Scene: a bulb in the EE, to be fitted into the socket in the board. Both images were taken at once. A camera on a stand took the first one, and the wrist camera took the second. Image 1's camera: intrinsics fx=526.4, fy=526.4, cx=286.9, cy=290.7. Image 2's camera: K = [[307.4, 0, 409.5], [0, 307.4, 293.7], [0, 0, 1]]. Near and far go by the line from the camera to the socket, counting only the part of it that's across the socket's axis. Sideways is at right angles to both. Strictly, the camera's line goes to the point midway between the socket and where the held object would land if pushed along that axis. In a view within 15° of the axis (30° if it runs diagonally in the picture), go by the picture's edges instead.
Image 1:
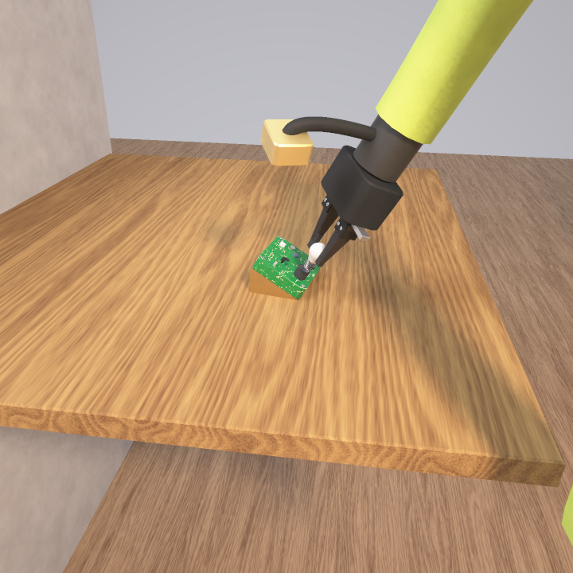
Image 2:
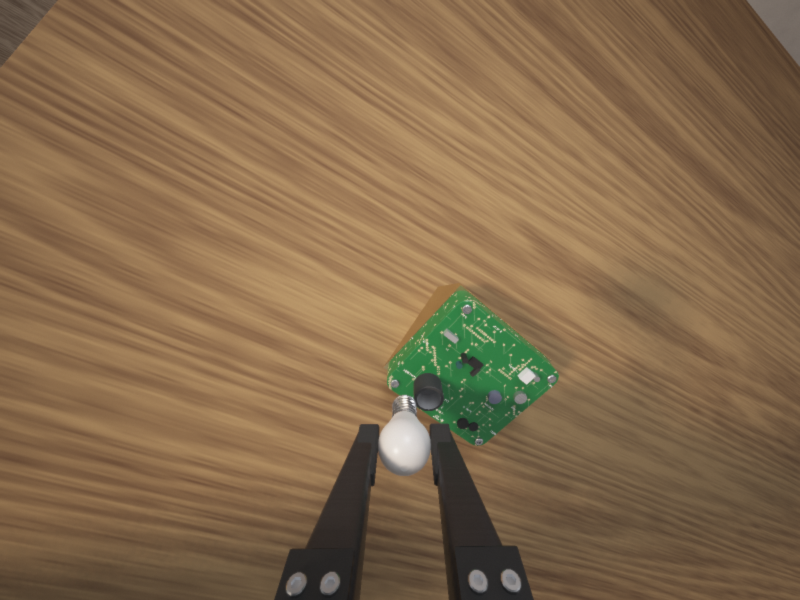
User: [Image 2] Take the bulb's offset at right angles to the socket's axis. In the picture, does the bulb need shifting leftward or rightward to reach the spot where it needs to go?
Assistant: It needs shifting rightward.
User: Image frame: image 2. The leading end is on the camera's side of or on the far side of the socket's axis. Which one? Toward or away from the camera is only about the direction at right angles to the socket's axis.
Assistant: camera's side
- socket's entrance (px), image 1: x=304, y=268
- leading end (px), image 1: x=307, y=267
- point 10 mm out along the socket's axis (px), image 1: x=308, y=262
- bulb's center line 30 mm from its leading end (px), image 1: x=320, y=249
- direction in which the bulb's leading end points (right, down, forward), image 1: [-0.47, 0.69, 0.55]
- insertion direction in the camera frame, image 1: [-0.47, 0.69, 0.55]
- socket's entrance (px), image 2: x=429, y=399
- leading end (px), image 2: x=404, y=404
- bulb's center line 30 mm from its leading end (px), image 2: x=404, y=453
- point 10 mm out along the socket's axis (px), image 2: x=430, y=412
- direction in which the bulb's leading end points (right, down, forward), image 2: [-0.02, -0.34, 0.94]
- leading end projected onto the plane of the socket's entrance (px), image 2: x=404, y=388
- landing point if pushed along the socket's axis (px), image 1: x=302, y=275
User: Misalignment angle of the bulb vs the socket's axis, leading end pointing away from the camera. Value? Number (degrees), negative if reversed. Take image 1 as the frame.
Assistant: 0.0
